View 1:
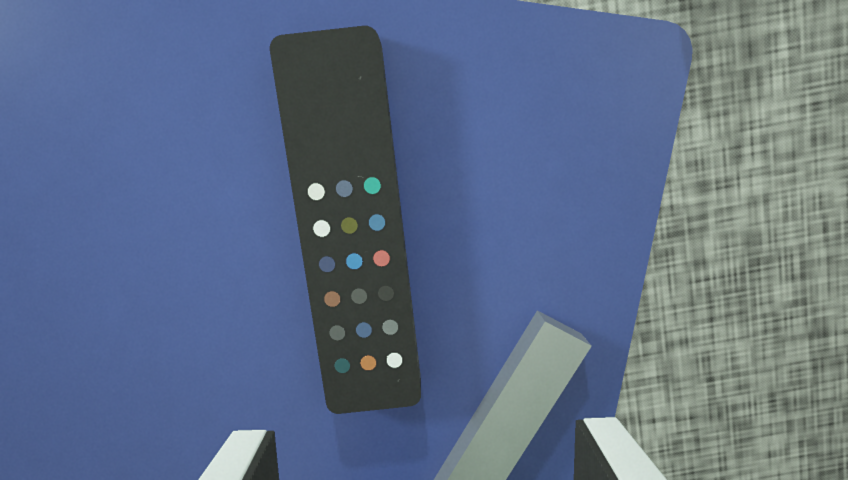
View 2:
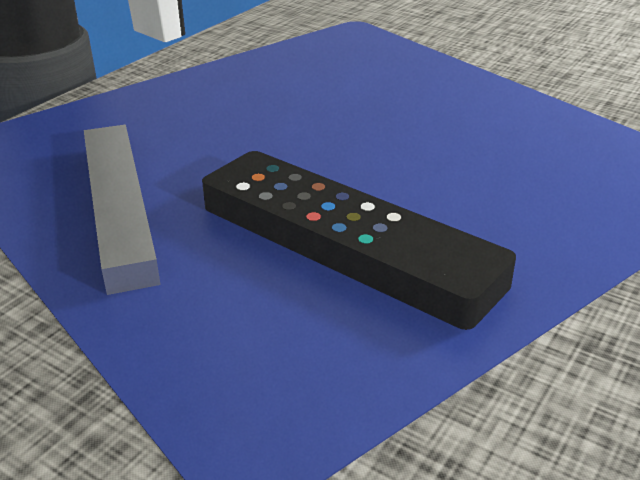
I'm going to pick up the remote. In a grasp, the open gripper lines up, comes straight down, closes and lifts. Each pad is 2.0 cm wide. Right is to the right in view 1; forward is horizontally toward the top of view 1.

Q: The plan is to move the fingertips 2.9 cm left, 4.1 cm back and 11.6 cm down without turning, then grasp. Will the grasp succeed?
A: Yes.

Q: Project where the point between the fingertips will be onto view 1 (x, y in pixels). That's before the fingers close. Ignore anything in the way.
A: [362, 387]

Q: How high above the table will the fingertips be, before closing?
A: 0.6 cm
